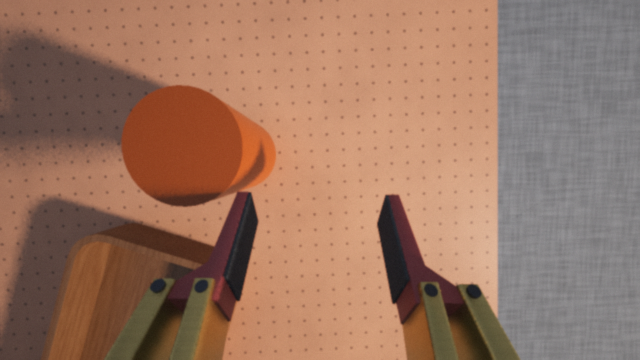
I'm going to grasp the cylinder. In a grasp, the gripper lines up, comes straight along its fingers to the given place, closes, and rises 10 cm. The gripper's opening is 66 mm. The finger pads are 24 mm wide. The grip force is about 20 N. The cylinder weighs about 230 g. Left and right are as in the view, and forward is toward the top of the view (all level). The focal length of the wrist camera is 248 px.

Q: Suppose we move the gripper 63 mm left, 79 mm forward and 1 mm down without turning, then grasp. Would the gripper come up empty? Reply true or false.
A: true

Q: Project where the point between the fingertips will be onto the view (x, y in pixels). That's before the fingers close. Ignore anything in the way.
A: [195, 54]

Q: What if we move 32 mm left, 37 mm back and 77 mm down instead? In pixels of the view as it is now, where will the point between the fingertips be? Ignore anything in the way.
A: [280, 236]

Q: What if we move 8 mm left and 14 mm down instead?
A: [304, 204]

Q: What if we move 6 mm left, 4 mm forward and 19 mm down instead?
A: [308, 195]

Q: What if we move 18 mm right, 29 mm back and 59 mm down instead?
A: [342, 232]
